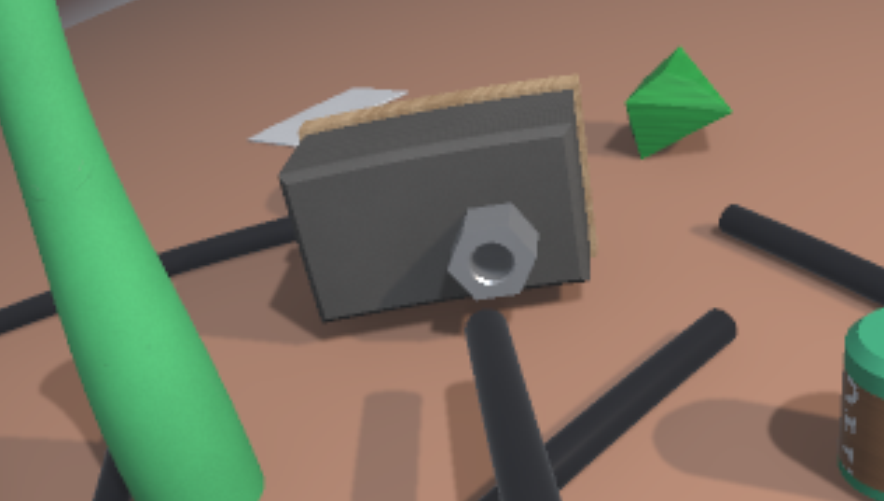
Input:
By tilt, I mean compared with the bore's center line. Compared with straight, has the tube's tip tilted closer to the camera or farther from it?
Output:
Farther from the camera.
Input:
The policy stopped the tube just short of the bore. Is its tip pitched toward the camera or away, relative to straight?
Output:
Its tip is pitched away from the camera.
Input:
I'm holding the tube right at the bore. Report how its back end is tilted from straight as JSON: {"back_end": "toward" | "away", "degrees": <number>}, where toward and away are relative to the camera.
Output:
{"back_end": "toward", "degrees": 8}
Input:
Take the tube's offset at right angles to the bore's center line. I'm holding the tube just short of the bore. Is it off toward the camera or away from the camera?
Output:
It's off away from the camera.
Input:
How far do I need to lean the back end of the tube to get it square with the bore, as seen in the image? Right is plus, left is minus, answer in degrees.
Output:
-9°
